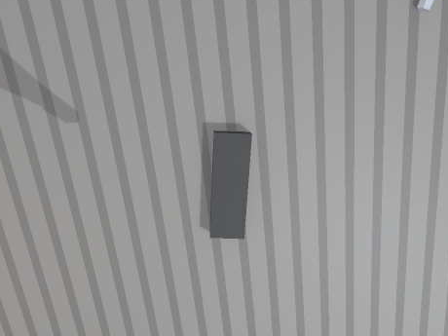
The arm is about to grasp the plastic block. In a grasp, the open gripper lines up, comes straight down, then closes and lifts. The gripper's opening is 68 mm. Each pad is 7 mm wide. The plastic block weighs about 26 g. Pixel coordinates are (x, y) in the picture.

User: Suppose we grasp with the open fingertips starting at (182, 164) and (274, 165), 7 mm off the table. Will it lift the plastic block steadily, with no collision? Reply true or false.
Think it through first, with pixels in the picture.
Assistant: Way in: clear.
The fingers overlap it by 6 mm from their tips.
Width at the pads: 26 mm
Once gripped, the pads press on it head-on.
Weight: about 26 g
Center of mass: (229, 186), 16 mm horizontally from the middle of where it's gripped
The pads can hold that.
Answer: true
